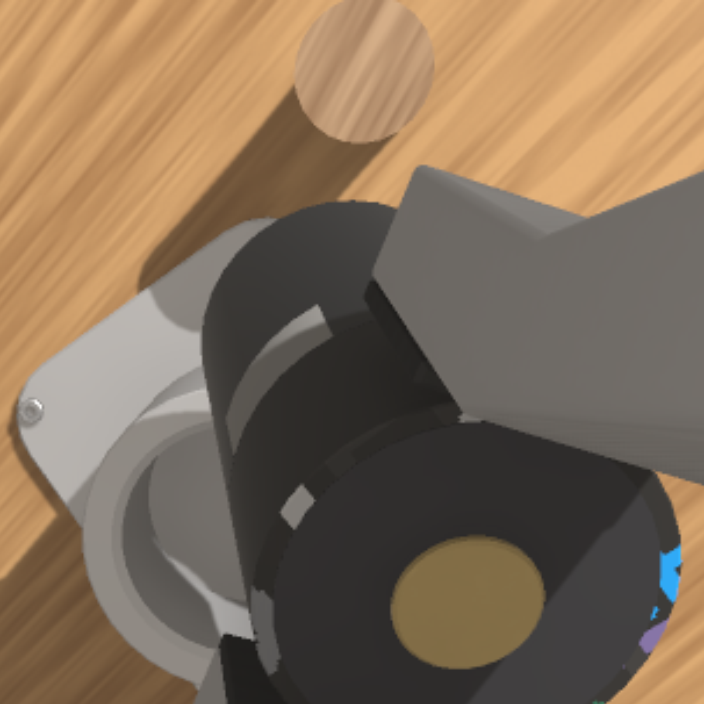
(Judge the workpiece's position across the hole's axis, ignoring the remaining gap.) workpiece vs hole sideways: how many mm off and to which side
13.6 mm, right
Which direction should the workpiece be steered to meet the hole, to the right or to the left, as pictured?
It should be steered to the left.
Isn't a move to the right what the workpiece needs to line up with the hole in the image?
No
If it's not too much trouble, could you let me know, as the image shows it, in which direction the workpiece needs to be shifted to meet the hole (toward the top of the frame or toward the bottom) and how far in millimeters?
Toward the bottom of the frame, 34.2 mm
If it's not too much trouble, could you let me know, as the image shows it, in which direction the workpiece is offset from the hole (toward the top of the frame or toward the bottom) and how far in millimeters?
Toward the top of the frame, 34.2 mm
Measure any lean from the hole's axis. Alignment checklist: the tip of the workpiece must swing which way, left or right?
right
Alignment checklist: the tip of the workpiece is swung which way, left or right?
left
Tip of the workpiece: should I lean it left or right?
Right.
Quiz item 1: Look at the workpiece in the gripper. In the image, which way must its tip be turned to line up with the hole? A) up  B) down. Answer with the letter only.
B
